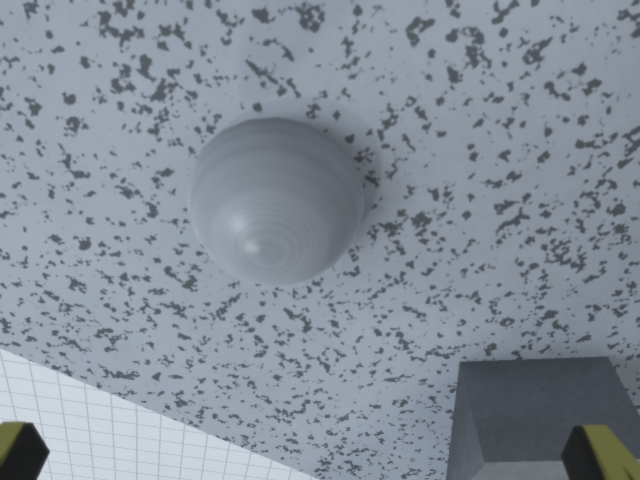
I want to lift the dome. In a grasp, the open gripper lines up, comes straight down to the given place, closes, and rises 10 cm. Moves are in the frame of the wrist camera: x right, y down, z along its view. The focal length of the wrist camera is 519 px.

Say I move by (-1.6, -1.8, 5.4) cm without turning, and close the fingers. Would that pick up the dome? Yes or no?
No
